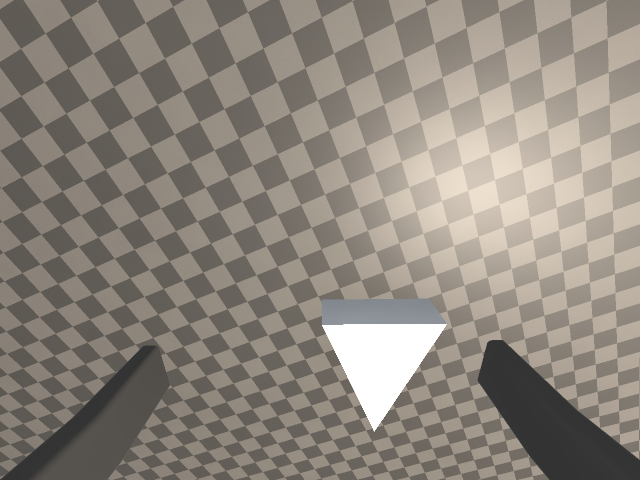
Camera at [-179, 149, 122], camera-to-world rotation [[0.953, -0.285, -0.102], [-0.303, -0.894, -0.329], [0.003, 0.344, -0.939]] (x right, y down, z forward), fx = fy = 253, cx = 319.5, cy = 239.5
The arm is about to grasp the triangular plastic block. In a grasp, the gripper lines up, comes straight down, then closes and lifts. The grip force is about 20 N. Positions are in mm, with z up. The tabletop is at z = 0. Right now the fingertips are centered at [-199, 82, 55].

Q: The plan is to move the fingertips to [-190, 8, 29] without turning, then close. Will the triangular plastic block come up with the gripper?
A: No

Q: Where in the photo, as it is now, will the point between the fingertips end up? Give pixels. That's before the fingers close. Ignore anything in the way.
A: [379, 422]

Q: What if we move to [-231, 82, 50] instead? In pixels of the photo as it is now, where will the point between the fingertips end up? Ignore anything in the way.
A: [240, 372]

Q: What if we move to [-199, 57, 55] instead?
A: [342, 412]

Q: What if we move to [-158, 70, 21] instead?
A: [411, 303]

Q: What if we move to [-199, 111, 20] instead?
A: [302, 250]
